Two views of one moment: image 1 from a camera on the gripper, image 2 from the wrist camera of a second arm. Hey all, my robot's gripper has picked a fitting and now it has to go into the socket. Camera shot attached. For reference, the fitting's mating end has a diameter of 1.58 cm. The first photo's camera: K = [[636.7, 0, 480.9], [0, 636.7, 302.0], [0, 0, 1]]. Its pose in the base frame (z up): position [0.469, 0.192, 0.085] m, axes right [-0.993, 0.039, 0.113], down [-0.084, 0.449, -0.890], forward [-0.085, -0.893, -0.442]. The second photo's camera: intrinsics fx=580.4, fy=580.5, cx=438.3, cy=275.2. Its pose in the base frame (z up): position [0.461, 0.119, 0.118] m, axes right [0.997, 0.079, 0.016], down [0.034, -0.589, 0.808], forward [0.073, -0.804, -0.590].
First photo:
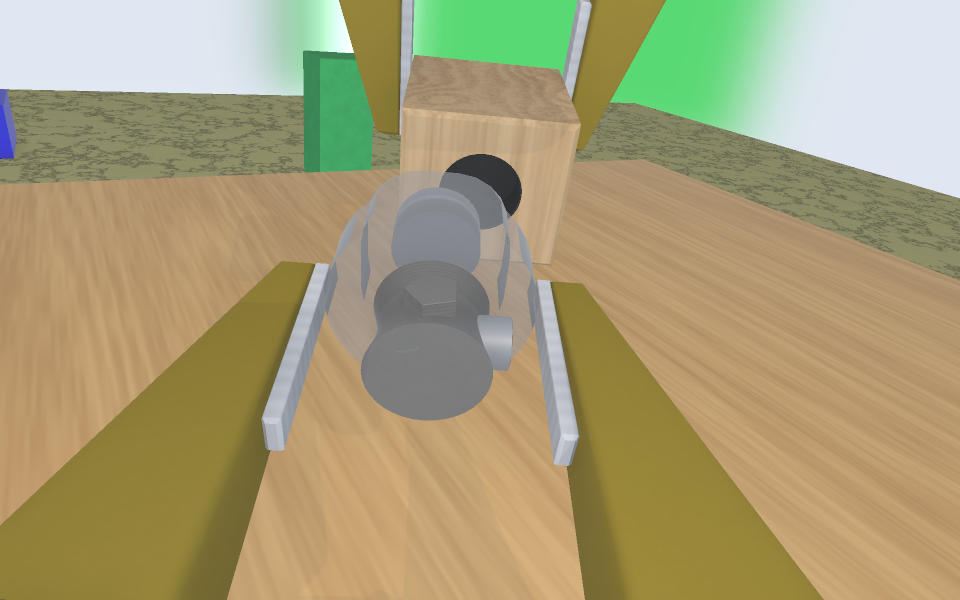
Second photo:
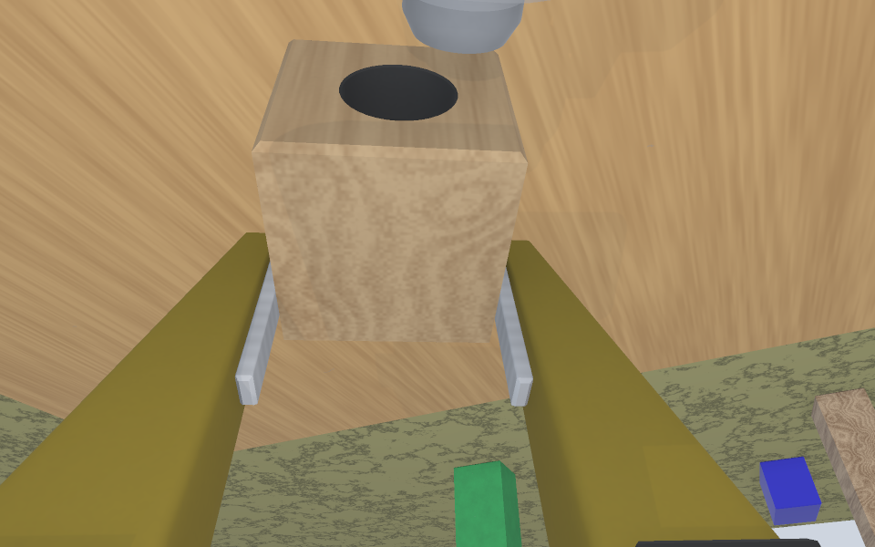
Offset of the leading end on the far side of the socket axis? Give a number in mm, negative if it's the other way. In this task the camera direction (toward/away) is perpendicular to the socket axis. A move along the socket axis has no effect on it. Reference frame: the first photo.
1.7
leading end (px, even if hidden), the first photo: (438, 218)
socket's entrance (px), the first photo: (480, 193)
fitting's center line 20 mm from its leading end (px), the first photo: (434, 276)
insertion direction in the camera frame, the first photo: [-0.02, -0.59, 0.81]
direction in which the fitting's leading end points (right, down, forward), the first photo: [-0.02, -0.59, 0.81]
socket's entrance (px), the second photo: (399, 90)
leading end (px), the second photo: (459, 33)
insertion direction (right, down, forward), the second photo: [-0.08, 0.71, 0.70]
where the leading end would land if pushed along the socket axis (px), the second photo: (454, 86)
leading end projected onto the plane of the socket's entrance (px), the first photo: (439, 199)
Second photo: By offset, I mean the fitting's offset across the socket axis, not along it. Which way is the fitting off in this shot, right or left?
It's off to the right.
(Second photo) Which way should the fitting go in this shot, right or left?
It should go left.
